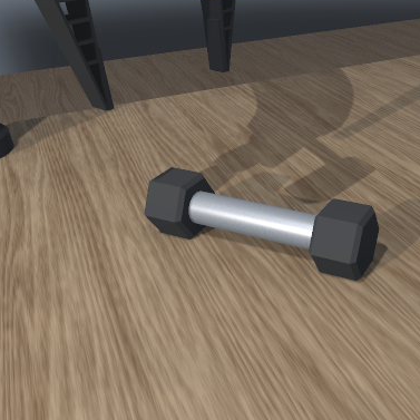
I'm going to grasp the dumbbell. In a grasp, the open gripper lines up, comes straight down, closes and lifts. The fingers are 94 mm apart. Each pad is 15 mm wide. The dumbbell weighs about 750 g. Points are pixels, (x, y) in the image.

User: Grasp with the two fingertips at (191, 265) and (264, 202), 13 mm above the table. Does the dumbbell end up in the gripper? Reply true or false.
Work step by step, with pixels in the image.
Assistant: Way in: clear.
The fingers overlap it by 20 mm from their tips.
Width at the pads: 24 mm
Once gripped, the pads press on it head-on.
Weight: about 750 g
Center of mass: (257, 220), 18 mm horizontally from the middle of where it's gripped
The pads can hold that.
Answer: true
